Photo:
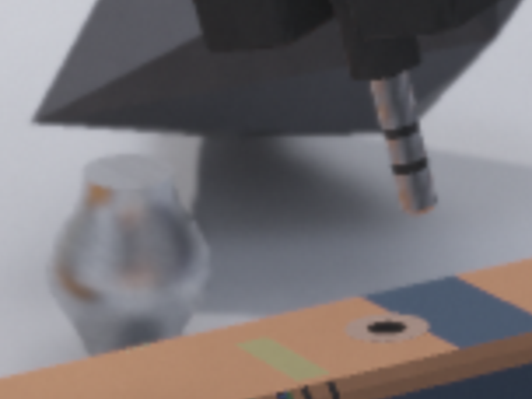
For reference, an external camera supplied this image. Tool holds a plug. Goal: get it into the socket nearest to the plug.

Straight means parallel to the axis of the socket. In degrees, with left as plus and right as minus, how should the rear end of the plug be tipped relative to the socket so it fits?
-11°

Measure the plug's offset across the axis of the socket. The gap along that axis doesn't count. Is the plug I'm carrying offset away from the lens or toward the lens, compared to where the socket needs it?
It's offset toward the lens.
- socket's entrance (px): (386, 328)
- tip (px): (421, 210)
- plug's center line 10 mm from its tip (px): (396, 109)
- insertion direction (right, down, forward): [0.04, 0.92, 0.38]
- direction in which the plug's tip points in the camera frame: [0.24, 0.90, 0.36]
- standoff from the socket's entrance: 12.6 mm
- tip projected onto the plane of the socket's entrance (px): (425, 337)
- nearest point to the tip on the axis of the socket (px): (382, 202)
